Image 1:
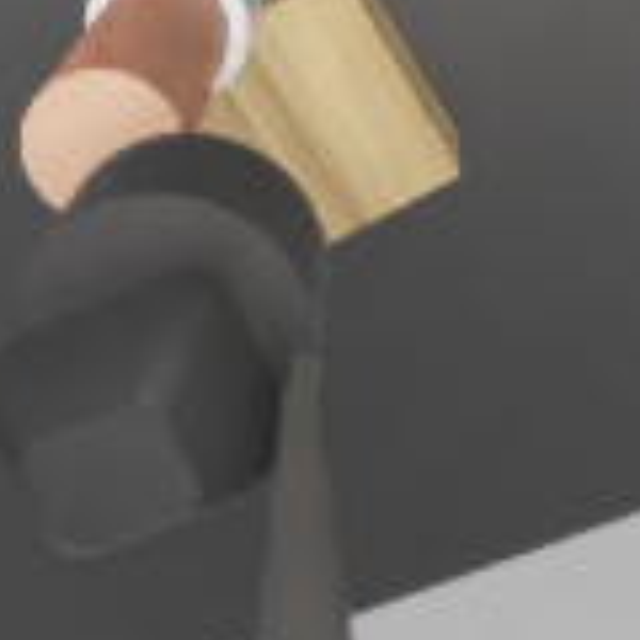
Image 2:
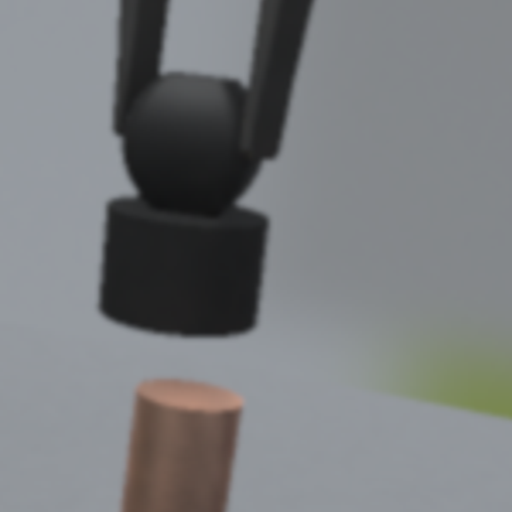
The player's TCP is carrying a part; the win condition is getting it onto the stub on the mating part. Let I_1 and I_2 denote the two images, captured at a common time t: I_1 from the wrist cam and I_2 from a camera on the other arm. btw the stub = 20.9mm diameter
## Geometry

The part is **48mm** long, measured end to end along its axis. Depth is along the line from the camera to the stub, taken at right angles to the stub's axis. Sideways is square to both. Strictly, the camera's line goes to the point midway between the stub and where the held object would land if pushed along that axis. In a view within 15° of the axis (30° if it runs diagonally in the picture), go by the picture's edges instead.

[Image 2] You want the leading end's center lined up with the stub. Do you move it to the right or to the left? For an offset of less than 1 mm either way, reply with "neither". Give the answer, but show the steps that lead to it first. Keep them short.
Leading end at [177, 315], stub at [189, 394]
Gap along the axis ≈ 11.9 mm
Pushed straight on, it lands at [170, 372]
Its miss has a component of 22.4 px to the left
Scale that way ≈ 5.04 px/mm
Offset = 22.4 / 5.04 = 4.4 mm
Answer: Right
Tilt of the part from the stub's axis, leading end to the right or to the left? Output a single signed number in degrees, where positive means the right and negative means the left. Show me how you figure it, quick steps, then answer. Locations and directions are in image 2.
Leading end at [177, 315]
30 mm back along its center line: [192, 169]
If it were straight, that would be at [196, 168]
The difference has a component of 3.9 px to the left
At about 5.1 px/mm, that's 3.9 / 5.1 = 0.8 mm
Its tail end leans asin(0.8 / 30) = 2° that way, so its leading end points to the right
Answer: 2
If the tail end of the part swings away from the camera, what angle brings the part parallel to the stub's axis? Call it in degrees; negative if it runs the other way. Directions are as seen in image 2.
3
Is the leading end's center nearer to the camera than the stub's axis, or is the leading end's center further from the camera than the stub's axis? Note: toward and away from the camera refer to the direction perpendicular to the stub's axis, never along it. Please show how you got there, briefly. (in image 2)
Image 2: leading end at [177, 315], stub at [189, 394]
Image 1: leading end at [193, 259], stub at [103, 148]
Let g be the gap along the axis, d the offset away from image 2's camera, and s the offset to the right in image 2
s ≈ -4.4 mm
In image 2 it looks 15.4 mm out along the axis: 0.97 g + 0.26 d = 15.4
In image 1 it looks 15.5 mm across the axis (right is positive): 0.91 d - 0.41 s = 15.5
Solving: g = 11.8 mm, d = 15.1 mm
Answer: Further
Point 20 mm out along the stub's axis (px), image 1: [68, 213]
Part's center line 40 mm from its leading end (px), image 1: [129, 428]
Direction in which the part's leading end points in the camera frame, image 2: [-0.08, 0.92, 0.38]
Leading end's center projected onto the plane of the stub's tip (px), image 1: [205, 218]
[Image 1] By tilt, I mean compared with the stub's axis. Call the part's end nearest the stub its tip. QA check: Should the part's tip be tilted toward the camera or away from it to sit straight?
The tip should be tilted 3° toward the camera.
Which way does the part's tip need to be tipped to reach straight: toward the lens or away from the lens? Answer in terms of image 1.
Toward the lens, by 3°.
